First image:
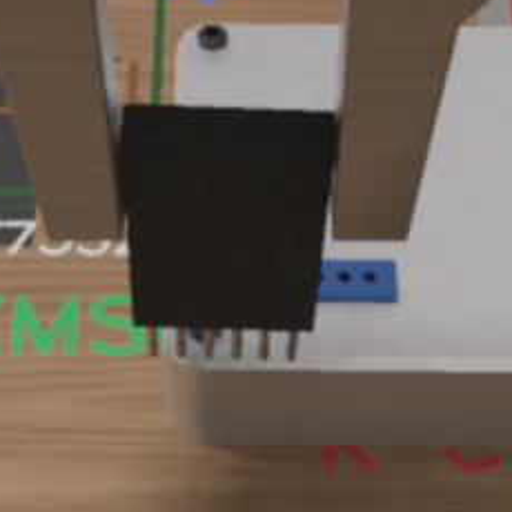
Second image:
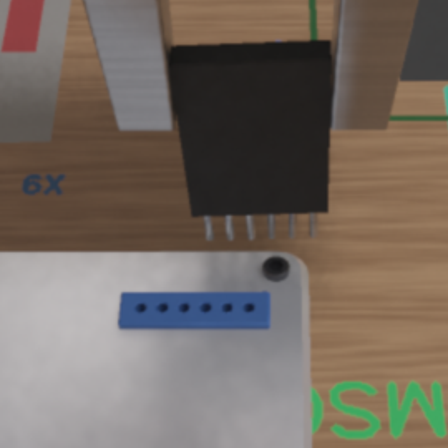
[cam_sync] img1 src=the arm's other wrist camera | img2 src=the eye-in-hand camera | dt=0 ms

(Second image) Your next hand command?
Move the held piece 12 mm to the left and 14 mm toward the viewer. Then guide it straight in.
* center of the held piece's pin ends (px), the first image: (222, 355)
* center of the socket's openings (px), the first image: (305, 275)
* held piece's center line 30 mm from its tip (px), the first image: (228, 151)
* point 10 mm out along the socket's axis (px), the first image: (309, 212)
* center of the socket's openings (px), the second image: (194, 307)
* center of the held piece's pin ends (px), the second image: (261, 236)
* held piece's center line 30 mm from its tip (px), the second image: (251, 75)
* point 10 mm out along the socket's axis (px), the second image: (189, 263)
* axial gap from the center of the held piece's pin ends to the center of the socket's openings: 0 mm
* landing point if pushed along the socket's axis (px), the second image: (261, 238)
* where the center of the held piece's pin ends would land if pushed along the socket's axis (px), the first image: (222, 358)

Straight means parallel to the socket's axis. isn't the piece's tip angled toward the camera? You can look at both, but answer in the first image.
no

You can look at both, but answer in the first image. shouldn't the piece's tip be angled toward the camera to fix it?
yes
